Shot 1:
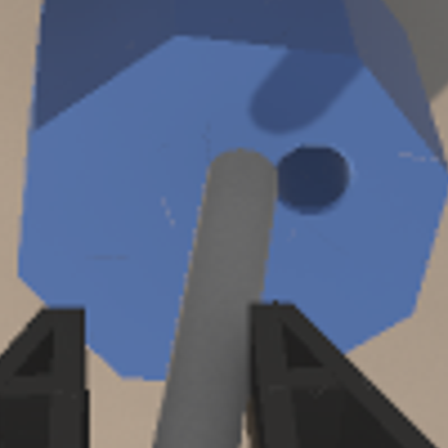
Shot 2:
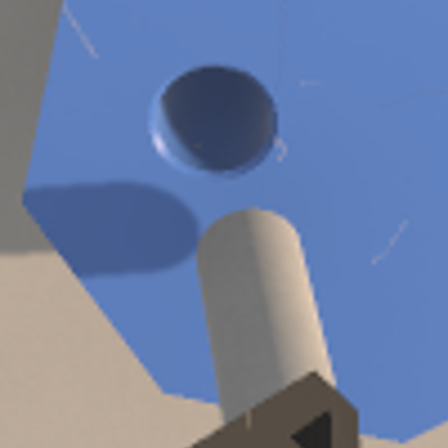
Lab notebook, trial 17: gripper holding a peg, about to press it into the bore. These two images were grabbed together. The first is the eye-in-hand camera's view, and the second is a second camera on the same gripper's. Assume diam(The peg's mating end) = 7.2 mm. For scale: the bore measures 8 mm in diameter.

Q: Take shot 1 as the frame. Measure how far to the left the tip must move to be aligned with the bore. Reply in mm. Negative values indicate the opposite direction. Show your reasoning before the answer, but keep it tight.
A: Tip at (242, 178), bore at (313, 179)
Gap along the axis ≈ 4.3 mm
Pushed straight in, it lands at (240, 155)
Its miss has a component of 68.4 px to the left
Scale that way ≈ 9.71 px/mm
Offset = 68.4 / 9.71 = 7.0 mm
So: -7.0
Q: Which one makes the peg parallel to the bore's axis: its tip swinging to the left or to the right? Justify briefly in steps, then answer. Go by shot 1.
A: Tip at (242, 178)
30 mm back along its center line: (207, 386)
If it were straight, that would be at (265, 371)
The difference has a component of 60.8 px to the left
At about 11.63 px/mm, that's 60.8 / 11.63 = 5.2 mm
Its tail end leans asin(5.2 / 30) = 10° that way, so its tip points to the right
So: left
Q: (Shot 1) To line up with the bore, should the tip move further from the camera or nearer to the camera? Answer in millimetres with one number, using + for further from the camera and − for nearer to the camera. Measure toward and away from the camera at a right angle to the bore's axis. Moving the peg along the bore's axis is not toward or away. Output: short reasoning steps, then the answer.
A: Shot 1: tip at (242, 178), bore at (313, 179)
Shot 2: tip at (248, 253), bore at (213, 122)
Let g be the gap along the axis, d the offset away from shot 1's camera, and s the offset to the right in shot 1
s ≈ -7.0 mm
In shot 1 it looks -1.4 mm out along the axis: 0.56 g + 0.83 d + 0.03 s = -1.4
In shot 2 it looks 8.6 mm out along the axis: 0.42 g - 0.77 d - 0.48 s = 8.6
Solving: g = 4.4 mm, d = -4.4 mm
So: 4.4
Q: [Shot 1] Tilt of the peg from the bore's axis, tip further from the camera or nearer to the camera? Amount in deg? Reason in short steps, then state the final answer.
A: If it were straight, the peg would be seen about 34° from end-on
It's seen about 37° from end-on
Its tail end leans 37 - 34 = 3° further from the camera, so its tip points nearer to the camera
So: nearer, 3°
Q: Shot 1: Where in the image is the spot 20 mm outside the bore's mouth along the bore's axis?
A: (334, 296)
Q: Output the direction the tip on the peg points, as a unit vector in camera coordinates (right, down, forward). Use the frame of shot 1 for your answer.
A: [0.15, -0.68, 0.72]
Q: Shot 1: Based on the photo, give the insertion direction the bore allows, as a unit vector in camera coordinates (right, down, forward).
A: [-0.01, -0.64, 0.77]
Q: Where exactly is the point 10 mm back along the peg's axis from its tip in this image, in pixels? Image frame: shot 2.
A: (266, 338)
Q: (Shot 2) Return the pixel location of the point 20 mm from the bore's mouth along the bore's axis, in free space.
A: (193, 262)
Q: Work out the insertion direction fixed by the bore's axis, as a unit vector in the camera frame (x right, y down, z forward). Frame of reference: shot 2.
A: [0.00, -0.39, 0.92]
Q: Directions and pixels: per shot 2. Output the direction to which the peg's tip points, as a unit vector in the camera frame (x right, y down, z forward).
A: [-0.16, -0.46, 0.87]
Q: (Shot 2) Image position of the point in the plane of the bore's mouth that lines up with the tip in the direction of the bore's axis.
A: (251, 224)
